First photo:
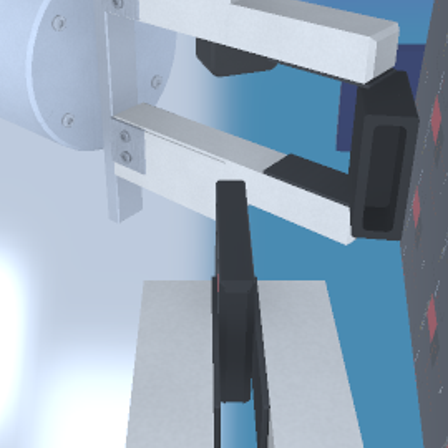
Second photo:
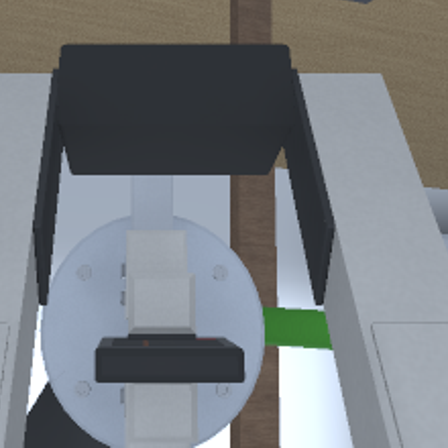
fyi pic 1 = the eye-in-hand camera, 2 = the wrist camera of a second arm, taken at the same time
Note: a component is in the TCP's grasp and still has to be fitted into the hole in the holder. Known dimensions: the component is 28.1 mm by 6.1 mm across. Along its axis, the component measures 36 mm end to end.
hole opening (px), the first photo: [383, 180]
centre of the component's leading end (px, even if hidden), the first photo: [229, 232]
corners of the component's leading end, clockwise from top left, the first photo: [220, 180], [240, 180], [237, 280], [219, 280]
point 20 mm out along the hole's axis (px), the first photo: [390, 225]
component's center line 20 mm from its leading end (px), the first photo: [232, 291]
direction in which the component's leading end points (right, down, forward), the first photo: [0.01, -0.48, 0.88]
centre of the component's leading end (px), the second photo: [169, 366]
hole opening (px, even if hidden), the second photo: [169, 139]
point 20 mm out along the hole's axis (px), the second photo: [166, 168]
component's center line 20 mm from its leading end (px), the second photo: [166, 357]
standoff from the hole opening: 28.4 mm
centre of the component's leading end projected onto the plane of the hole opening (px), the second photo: [175, 354]
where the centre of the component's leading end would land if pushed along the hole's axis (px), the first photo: [241, 169]
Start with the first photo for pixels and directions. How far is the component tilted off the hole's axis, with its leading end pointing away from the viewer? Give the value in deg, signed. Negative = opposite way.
-1
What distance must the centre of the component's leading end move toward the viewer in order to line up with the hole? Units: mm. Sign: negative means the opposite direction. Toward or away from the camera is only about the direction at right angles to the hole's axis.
-2.1
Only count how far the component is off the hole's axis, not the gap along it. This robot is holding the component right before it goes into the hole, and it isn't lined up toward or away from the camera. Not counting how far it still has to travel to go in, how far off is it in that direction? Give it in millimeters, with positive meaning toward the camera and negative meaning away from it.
+2.1 mm
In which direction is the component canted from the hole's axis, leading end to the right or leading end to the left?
left
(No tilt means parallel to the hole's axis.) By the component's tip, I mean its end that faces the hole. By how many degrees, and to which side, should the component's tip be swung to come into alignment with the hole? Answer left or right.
8 degrees, right
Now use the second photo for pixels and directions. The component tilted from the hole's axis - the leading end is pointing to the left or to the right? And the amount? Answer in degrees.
0°
